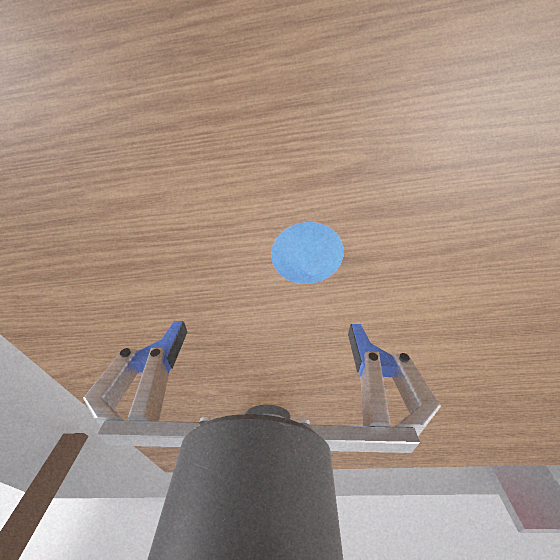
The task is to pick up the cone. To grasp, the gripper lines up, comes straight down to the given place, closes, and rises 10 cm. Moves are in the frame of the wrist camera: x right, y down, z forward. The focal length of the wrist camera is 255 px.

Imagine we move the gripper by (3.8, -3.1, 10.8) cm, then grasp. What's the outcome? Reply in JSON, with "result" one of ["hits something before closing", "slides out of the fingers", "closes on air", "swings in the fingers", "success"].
{"result": "closes on air"}

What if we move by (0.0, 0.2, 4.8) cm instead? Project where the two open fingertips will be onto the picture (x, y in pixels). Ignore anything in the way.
(208, 317) and (332, 319)

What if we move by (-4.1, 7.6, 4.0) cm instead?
(150, 419) and (278, 422)

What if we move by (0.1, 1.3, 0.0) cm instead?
(188, 348) and (351, 351)

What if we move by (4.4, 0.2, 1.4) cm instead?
(262, 324) and (412, 327)

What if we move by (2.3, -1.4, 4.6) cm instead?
(237, 296) and (362, 298)

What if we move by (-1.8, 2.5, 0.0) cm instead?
(154, 368) and (317, 372)

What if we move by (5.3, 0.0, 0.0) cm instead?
(277, 326) and (441, 329)

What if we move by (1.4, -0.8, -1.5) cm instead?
(201, 316) and (384, 319)
